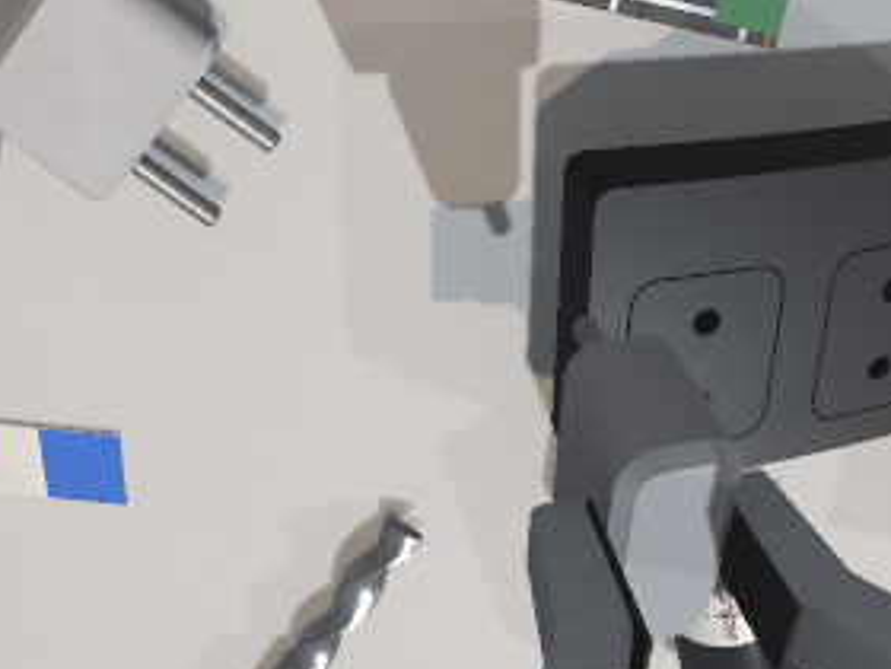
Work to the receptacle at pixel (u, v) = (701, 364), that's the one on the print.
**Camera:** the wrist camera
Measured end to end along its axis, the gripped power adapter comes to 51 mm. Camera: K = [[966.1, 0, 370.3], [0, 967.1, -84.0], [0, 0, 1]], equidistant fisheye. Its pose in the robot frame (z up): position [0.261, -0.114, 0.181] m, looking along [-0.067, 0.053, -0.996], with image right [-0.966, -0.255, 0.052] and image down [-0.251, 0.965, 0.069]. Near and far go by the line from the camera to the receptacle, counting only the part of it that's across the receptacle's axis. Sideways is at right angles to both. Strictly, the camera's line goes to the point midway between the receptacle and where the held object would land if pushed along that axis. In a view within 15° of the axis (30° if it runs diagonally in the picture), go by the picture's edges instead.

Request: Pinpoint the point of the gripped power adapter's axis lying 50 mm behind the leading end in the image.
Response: (668,555)
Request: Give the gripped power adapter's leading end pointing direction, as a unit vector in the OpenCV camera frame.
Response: [-0.06, -0.12, 0.99]
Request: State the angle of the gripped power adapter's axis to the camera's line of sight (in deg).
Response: 37.3°
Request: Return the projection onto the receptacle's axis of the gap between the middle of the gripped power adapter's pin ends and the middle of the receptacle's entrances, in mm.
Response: 9.7 mm
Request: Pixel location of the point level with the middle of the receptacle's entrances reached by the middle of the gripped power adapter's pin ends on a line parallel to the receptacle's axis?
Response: (567,343)
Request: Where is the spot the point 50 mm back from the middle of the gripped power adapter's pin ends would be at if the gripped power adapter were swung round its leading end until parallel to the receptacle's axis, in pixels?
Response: (667,542)
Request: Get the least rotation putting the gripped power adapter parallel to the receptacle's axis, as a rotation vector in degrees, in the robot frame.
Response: [3, 1, 0]
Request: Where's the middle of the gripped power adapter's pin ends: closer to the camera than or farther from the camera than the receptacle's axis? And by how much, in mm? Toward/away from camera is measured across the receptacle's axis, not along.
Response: Closer, 21.8 mm
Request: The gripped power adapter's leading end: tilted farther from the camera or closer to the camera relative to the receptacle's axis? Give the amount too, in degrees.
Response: Closer, 2.8°
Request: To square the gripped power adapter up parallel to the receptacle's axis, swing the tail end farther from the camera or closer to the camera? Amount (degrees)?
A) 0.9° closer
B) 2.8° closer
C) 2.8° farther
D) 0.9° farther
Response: B
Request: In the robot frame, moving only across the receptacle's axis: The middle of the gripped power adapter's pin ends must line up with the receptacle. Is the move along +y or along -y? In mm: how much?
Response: +y, 0.6 mm
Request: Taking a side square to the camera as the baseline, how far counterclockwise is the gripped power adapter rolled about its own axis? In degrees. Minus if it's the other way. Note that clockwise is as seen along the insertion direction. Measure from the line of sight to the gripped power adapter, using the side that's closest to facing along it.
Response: -24.1
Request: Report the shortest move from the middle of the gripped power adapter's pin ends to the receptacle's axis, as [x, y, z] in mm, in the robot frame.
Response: [-29.4, 0.6, 0.0]
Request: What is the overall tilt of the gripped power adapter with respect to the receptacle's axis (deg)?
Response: 3.0°
